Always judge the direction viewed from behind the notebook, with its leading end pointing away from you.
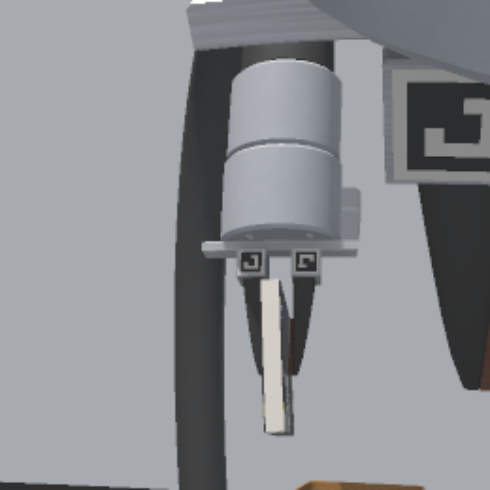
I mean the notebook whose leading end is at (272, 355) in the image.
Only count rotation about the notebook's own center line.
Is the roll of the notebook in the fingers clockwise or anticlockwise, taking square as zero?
clockwise
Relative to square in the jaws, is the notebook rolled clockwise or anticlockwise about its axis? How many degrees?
2° clockwise
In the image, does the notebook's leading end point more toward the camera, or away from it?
toward
